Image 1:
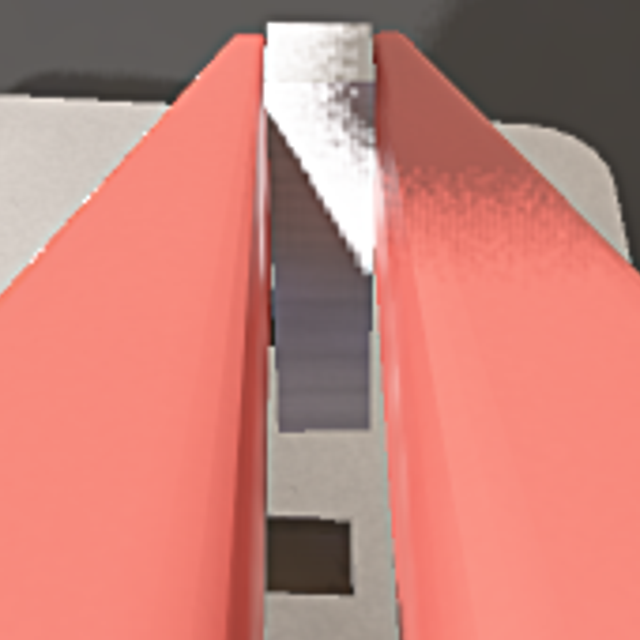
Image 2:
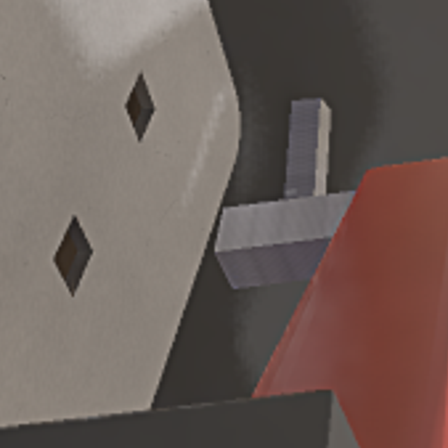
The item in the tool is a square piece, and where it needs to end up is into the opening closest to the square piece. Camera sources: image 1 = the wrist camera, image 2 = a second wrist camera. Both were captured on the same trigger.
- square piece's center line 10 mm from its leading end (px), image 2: (307, 238)
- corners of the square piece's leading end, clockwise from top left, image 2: (223, 208), (241, 245), (233, 289), (214, 252)
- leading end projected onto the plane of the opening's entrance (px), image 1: (304, 543)
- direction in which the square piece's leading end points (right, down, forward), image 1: [0.01, 0.80, 0.59]
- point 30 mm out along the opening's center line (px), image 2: (311, 258)
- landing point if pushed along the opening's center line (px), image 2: (77, 246)
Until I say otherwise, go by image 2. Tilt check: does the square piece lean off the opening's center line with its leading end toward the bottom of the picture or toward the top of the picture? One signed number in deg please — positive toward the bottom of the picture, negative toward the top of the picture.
7.8
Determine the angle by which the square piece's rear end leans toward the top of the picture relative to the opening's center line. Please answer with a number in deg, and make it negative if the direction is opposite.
7.8
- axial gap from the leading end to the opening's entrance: 19.4 mm
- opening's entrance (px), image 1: (308, 554)
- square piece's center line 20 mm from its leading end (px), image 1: (321, 195)
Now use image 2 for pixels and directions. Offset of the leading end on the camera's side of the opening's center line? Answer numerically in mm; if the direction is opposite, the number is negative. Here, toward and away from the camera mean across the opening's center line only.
-0.5
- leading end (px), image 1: (323, 398)
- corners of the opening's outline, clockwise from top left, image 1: (265, 516), (351, 519), (353, 594), (264, 591)
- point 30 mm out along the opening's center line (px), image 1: (340, 318)
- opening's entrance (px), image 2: (75, 255)
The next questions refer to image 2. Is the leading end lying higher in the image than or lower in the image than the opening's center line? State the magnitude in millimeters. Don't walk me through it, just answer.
1.1 mm higher
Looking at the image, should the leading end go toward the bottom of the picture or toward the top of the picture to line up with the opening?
down
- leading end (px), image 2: (228, 248)
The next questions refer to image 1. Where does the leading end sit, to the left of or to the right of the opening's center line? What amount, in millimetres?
0.5 mm left
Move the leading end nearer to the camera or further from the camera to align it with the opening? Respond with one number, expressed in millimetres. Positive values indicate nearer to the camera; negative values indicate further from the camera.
1.1
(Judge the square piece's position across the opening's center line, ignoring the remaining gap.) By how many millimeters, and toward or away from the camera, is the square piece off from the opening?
1.1 mm away from the camera.
